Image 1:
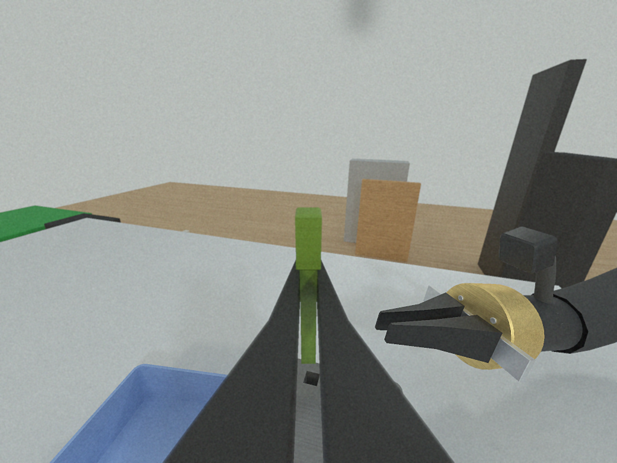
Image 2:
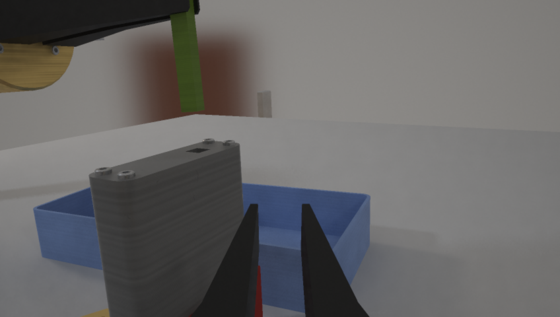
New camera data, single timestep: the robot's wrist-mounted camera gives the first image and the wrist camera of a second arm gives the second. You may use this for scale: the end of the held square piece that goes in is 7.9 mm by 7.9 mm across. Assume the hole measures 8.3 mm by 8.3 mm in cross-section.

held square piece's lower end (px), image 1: (308, 357)
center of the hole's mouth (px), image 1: (311, 378)
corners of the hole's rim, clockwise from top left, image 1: (306, 370), (320, 374), (316, 386), (303, 382)
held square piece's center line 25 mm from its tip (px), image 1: (308, 322)
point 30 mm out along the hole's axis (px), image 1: (312, 338)
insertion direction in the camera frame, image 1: [-0.02, 0.93, 0.36]
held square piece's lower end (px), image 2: (193, 111)
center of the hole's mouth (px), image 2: (197, 150)
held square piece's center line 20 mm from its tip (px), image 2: (188, 66)
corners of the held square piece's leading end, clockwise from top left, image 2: (181, 112), (189, 110), (204, 109), (197, 111)
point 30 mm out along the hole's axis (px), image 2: (192, 85)
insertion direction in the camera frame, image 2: [0.04, 0.97, 0.23]
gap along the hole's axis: 18.1 mm
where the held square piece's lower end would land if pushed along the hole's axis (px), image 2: (196, 149)
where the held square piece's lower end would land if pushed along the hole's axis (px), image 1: (307, 380)
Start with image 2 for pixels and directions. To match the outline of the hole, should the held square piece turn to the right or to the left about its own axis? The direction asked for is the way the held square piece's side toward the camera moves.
left
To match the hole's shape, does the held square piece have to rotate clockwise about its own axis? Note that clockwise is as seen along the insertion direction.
yes
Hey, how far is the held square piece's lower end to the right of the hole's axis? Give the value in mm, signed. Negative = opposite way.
-0.5
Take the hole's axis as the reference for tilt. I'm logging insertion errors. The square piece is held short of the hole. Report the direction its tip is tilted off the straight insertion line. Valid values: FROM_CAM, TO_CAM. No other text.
TO_CAM
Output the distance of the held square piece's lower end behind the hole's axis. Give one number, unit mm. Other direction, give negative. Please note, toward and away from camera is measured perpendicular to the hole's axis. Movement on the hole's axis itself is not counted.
2.8
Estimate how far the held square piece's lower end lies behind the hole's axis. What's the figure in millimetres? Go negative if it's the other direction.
2.8
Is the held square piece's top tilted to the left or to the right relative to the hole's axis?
left
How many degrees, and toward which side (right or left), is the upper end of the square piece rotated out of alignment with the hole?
2° to the left
